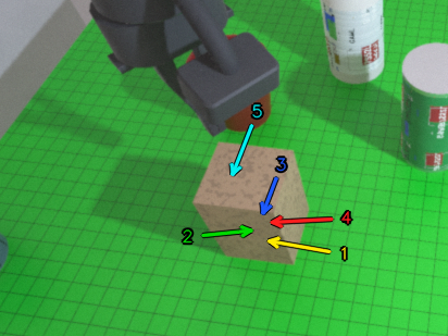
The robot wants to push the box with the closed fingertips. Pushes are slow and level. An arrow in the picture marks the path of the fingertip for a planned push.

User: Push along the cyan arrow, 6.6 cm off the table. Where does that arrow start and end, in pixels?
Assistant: From (251, 125) to (232, 174)

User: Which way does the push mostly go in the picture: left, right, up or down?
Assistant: down

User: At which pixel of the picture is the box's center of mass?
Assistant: (257, 206)

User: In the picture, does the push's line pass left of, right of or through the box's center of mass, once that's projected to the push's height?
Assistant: Left of it

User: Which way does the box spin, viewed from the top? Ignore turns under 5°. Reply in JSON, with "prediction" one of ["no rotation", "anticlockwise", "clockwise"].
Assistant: {"prediction": "anticlockwise"}
